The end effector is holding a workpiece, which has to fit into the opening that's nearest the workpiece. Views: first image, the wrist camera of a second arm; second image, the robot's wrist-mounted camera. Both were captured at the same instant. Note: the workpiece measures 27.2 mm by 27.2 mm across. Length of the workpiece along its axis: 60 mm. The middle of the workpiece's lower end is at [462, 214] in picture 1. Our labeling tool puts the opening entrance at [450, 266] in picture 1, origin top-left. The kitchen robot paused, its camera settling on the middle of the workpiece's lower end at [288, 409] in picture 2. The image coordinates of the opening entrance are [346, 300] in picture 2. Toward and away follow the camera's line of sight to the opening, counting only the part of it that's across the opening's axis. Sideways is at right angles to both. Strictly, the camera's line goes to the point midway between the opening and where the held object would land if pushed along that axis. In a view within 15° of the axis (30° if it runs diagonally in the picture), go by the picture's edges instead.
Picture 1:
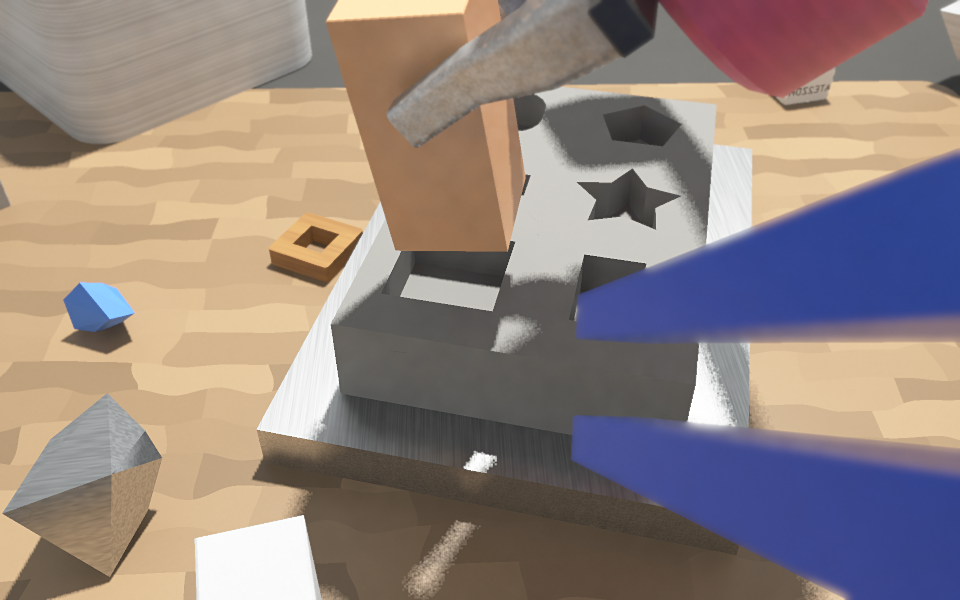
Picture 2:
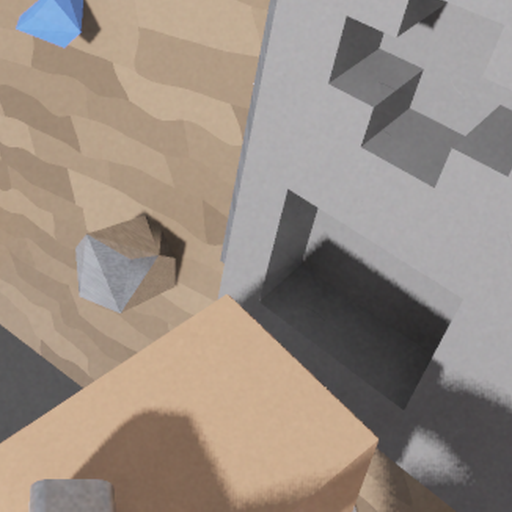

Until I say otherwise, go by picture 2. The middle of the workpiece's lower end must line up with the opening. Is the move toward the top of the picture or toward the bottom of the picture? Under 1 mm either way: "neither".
up
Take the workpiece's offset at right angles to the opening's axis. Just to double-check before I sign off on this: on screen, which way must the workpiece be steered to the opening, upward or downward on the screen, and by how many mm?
Upward, 5 mm
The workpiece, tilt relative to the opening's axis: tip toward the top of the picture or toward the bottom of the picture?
down
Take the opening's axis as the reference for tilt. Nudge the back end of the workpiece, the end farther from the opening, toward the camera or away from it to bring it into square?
Toward the camera
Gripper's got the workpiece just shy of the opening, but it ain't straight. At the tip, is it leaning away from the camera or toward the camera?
Toward
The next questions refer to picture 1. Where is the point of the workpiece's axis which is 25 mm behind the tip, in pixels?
[443, 128]
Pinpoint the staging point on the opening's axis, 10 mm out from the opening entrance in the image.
[449, 236]
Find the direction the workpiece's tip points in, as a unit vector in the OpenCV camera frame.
[0.16, 0.70, 0.70]
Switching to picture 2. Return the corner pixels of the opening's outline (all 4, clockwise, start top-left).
[287, 188], [463, 299], [403, 410], [258, 301]
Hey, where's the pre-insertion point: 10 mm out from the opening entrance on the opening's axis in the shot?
[309, 336]
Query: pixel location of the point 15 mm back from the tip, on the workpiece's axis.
[209, 469]
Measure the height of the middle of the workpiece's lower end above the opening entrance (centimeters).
2.0
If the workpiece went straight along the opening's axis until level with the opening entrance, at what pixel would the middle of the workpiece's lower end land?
[364, 331]
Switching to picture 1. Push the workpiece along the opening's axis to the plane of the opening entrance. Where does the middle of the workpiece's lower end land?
[463, 277]
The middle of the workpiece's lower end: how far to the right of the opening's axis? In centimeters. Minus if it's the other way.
+0.3
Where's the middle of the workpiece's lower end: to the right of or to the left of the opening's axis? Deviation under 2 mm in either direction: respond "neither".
right
